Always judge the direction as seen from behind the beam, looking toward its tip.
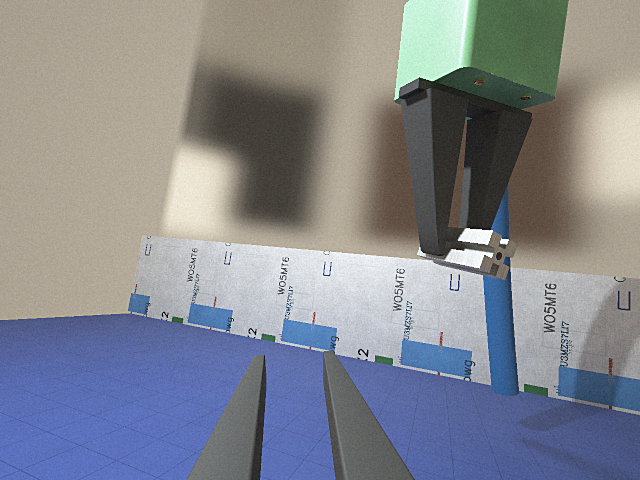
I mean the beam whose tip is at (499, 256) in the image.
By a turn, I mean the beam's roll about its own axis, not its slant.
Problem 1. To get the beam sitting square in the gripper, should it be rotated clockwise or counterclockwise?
Clockwise
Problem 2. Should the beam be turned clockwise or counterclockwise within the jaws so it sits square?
Clockwise
